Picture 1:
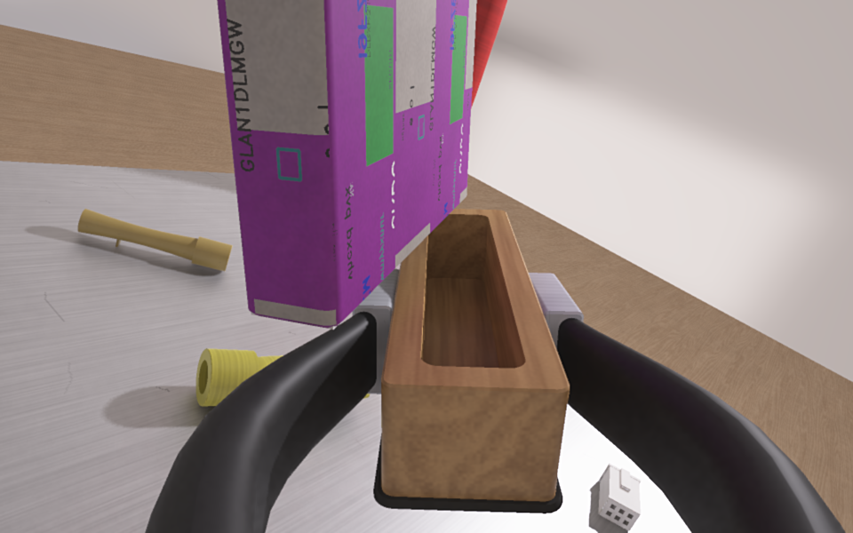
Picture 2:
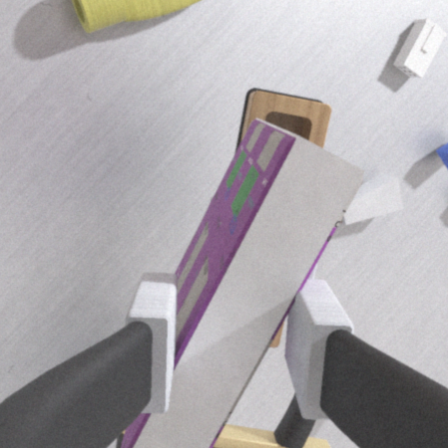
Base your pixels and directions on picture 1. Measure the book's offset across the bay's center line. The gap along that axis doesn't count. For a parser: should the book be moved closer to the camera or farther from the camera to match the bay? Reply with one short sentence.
It should be moved farther from the camera.
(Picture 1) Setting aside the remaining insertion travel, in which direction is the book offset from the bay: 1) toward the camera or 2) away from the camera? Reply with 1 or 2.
1
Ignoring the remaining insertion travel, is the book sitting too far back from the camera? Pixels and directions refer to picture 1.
No.
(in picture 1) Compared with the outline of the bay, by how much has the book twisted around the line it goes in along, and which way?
Clockwise, 16.5°.
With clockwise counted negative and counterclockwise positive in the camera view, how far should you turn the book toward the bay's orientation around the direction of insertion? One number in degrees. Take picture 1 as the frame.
+16.5°
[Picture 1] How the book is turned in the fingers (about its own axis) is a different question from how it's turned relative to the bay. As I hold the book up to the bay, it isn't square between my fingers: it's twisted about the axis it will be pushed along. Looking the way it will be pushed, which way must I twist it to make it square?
Counterclockwise
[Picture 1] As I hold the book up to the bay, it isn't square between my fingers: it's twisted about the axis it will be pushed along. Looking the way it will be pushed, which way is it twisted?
Clockwise
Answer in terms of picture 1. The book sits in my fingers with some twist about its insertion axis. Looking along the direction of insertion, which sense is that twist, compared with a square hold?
Clockwise
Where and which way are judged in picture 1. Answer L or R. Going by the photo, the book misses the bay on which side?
L
